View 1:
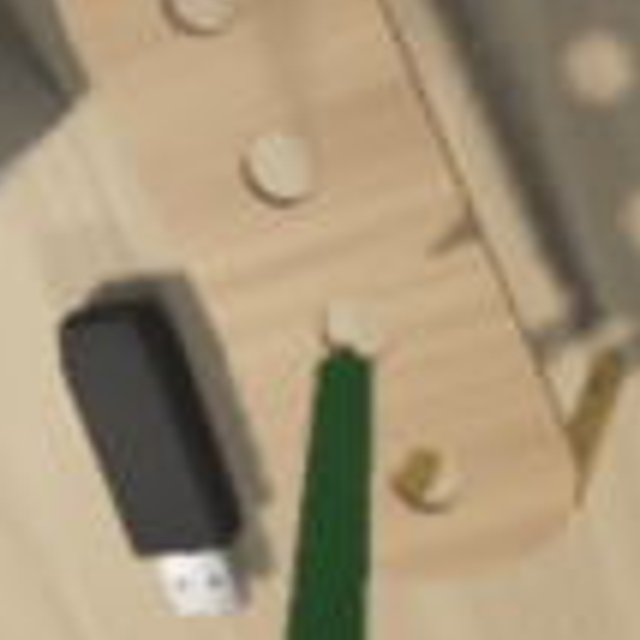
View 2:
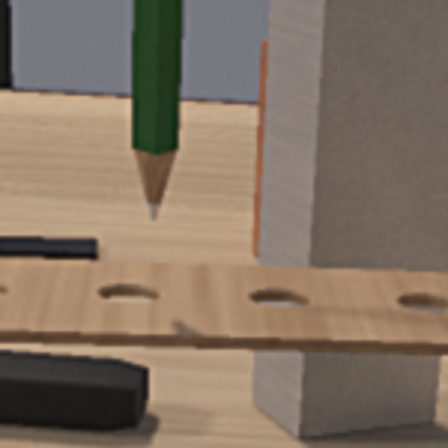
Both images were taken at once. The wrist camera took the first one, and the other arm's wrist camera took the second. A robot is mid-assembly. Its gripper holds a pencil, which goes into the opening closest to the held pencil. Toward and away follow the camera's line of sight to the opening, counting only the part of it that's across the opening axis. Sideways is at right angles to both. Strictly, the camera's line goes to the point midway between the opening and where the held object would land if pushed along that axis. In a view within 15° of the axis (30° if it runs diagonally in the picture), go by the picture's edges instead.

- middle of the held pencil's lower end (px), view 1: [347, 342]
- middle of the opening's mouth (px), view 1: [354, 331]
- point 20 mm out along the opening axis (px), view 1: [300, 414]
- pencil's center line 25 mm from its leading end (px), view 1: [340, 432]
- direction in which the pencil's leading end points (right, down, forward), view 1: [0.00, -0.39, 0.92]
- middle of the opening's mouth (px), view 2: [130, 292]
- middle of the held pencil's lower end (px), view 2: [153, 219]
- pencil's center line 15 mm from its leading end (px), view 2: [155, 114]
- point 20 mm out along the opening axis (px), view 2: [131, 145]
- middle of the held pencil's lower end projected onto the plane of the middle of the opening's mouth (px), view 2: [152, 301]
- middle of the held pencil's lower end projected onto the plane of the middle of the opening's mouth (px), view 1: [375, 298]
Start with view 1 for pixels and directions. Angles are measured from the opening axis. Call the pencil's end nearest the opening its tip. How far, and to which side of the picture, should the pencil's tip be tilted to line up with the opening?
10° to the right
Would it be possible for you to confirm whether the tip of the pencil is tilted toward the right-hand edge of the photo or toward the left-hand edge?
It is tilted toward the left-hand edge.
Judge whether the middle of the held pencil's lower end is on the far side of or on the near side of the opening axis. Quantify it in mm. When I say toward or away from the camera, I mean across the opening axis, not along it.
near side, 5 mm
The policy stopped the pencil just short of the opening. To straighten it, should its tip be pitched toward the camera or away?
Its tip should be pitched toward the camera.
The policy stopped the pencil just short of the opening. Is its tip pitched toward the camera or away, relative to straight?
Its tip is pitched away from the camera.
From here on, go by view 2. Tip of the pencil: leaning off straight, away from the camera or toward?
Away
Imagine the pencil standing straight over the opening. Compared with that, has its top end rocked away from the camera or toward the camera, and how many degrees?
Toward the camera, 17 degrees.
